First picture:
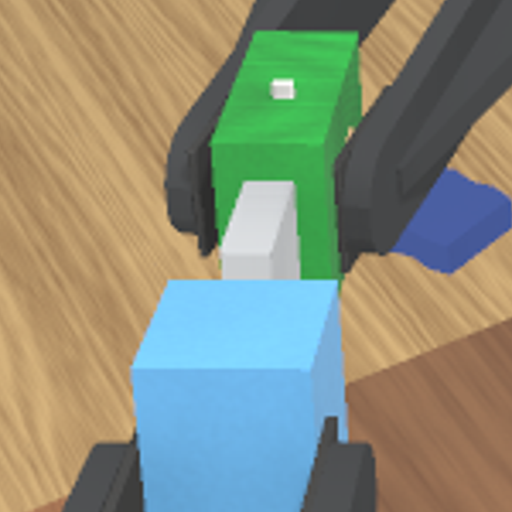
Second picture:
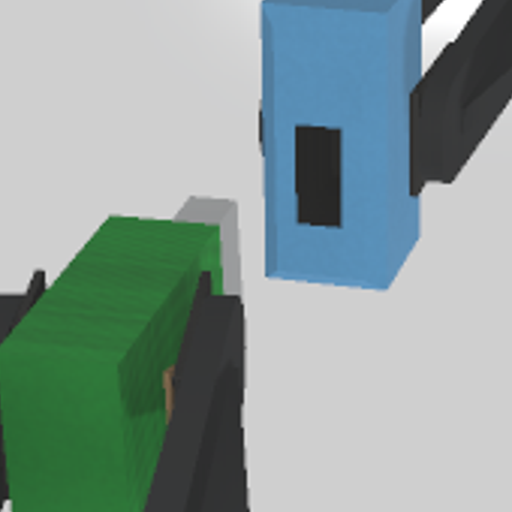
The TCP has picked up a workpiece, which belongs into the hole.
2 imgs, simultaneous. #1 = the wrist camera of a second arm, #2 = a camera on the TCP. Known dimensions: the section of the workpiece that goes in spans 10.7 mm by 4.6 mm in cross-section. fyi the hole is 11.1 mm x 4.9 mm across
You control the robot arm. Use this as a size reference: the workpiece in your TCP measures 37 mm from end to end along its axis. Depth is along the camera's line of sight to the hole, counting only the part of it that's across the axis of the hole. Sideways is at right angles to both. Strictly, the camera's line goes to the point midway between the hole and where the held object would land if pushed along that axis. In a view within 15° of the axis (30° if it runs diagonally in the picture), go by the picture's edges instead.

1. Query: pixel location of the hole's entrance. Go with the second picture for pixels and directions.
(318, 176)

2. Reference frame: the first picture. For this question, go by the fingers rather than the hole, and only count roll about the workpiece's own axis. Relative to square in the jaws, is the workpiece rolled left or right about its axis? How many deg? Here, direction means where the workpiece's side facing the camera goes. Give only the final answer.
right, 1 degree

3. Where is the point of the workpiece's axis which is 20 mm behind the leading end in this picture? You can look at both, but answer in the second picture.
(141, 352)

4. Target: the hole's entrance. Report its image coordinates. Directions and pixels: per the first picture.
(267, 410)

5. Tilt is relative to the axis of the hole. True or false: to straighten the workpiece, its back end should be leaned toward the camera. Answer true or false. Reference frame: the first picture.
false

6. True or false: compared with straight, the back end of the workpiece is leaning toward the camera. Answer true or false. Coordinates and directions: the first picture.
true

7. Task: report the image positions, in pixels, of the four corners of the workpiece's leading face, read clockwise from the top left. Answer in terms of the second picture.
(193, 196), (237, 200), (242, 295), (199, 291)

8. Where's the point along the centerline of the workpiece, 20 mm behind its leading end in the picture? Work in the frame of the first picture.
(285, 194)

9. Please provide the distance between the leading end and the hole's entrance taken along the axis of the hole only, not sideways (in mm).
18 mm

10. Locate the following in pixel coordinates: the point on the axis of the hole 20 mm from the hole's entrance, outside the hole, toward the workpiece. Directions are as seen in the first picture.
(304, 294)

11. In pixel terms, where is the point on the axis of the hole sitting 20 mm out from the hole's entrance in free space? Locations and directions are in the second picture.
(255, 258)

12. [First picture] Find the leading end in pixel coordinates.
(249, 303)

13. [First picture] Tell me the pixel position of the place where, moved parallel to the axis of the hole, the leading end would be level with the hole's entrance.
(211, 407)

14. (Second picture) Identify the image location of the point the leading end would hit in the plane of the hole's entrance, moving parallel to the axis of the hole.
(276, 174)

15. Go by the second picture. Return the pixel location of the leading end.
(218, 246)

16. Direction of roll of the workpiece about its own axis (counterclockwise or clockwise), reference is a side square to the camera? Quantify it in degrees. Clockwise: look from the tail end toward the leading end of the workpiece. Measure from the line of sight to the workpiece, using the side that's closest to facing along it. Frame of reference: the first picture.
clockwise, 19 degrees

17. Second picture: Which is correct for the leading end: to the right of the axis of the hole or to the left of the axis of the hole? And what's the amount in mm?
left, 5 mm
